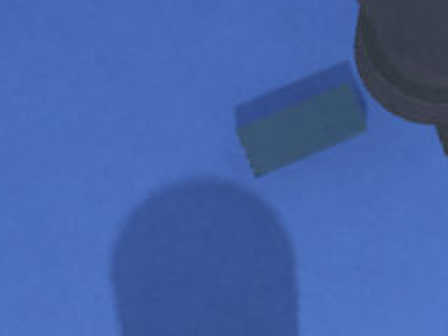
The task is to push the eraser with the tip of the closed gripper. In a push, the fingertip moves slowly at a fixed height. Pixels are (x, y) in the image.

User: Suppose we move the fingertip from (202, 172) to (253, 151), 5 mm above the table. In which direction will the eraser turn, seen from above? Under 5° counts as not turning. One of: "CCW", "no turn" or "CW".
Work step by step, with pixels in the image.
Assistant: In the image, it goes mostly right.
The center of mass is at (301, 130).
The push's line passes through the center of mass.
Pushing right, through the center of mass, slides it with almost no turn.
Answer: no turn
